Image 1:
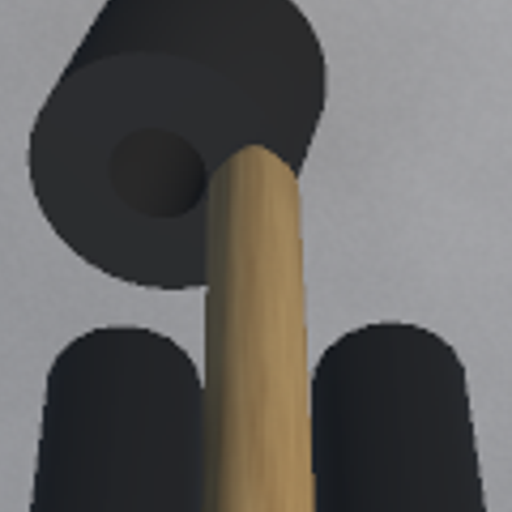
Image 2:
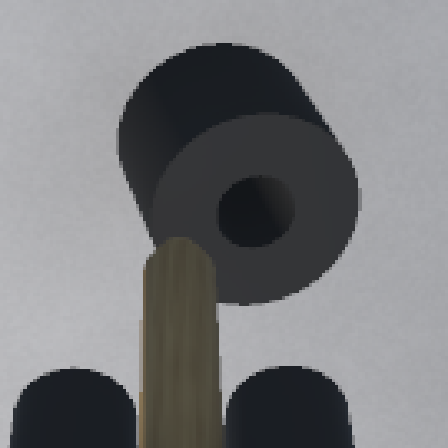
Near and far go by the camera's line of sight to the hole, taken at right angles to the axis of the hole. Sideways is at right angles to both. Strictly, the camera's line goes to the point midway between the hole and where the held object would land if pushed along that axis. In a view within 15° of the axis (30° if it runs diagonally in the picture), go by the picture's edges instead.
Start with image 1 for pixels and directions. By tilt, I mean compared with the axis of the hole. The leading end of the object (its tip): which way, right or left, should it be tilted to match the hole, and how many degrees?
Right, 10°
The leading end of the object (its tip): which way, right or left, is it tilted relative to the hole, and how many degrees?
Left, 10°
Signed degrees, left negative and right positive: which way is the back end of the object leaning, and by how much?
+10°
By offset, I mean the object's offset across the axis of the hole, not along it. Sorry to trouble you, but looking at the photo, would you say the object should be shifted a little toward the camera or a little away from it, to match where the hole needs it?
away
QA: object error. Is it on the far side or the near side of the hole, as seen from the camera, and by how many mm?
Near side, 6 mm
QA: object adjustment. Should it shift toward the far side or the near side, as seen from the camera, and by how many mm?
Far side, 6 mm
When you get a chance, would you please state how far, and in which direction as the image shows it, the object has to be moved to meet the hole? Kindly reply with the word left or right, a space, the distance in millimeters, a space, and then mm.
left 7 mm
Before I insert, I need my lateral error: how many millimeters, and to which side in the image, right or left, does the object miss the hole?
7 mm, right
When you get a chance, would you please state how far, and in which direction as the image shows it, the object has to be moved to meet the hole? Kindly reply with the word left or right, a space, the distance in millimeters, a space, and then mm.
left 7 mm
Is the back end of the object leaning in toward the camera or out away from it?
toward
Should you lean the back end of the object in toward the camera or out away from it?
away
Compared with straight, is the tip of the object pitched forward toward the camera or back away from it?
The tip is pitched back away from the camera.
